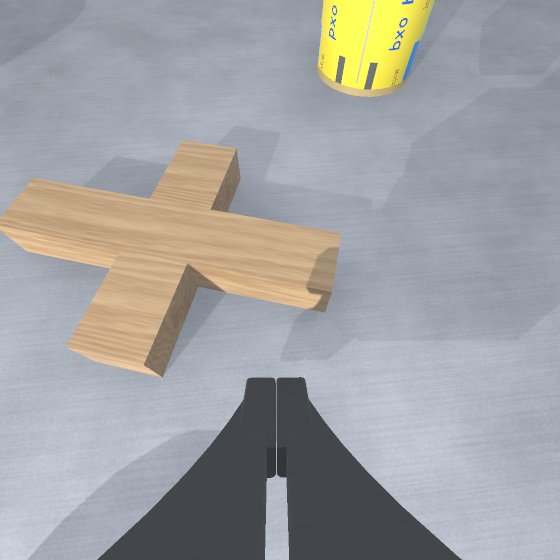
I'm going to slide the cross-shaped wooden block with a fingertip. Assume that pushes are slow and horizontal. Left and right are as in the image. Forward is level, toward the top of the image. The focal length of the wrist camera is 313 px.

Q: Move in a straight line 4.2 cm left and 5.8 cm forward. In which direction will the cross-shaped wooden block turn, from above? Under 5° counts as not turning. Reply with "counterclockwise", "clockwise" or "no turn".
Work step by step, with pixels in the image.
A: The push goes from (276, 389) to (180, 249).
In the image, it goes mostly up.
The center of mass is at (174, 242). Projected to the push's height, it's at (172, 238).
The push's line passes through the center of mass.
Pushing up, through the center of mass, slides it with almost no turn.
Answer: no turn
